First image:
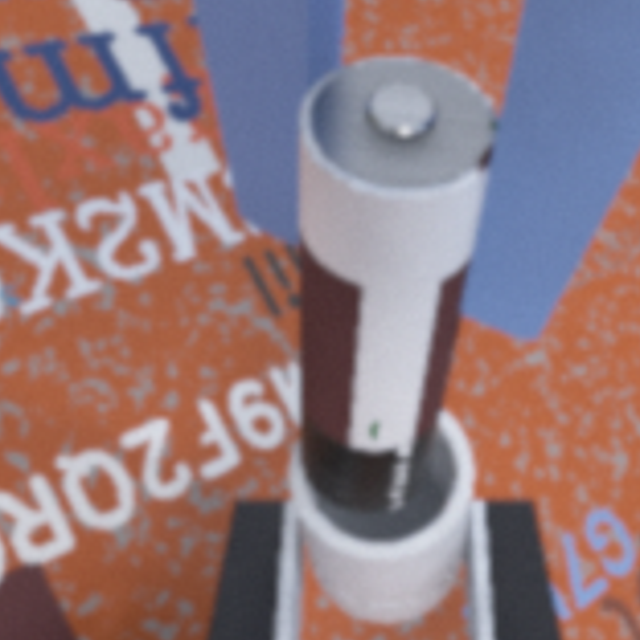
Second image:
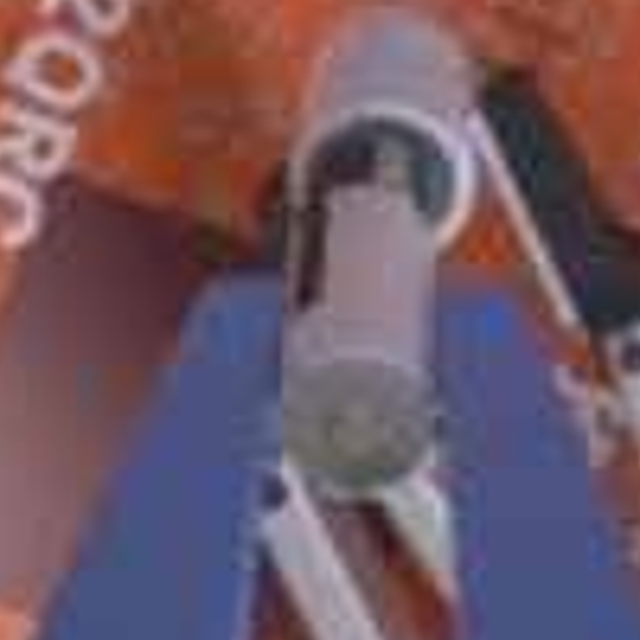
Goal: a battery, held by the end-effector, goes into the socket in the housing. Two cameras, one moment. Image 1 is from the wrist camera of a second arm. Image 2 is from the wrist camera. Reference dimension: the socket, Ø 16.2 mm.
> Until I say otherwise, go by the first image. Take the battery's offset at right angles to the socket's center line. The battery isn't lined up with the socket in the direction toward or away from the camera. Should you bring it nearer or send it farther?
Nearer
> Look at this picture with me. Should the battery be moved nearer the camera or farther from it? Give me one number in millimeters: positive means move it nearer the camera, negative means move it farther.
+0.8 mm
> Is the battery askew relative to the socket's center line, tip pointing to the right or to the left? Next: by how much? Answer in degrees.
6 degrees left
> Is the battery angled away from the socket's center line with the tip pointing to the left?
yes
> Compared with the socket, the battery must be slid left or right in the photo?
Right
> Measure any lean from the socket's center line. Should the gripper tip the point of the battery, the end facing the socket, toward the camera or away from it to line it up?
Away from it
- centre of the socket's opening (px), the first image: (381, 468)
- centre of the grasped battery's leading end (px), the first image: (365, 453)
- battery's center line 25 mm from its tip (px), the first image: (379, 321)
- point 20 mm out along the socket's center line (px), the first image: (375, 387)
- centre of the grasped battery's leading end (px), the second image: (363, 198)
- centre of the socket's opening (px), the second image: (380, 185)
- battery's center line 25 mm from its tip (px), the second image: (360, 297)
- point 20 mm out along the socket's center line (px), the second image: (371, 280)
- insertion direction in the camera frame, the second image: [0.04, -0.36, 0.93]
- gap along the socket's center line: 2.8 mm
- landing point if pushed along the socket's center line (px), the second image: (364, 186)
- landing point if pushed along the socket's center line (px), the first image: (366, 463)
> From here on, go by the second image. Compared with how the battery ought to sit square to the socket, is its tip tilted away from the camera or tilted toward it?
Away from the camera
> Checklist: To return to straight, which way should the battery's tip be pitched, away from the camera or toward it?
The tip should be pitched 7° toward the camera.
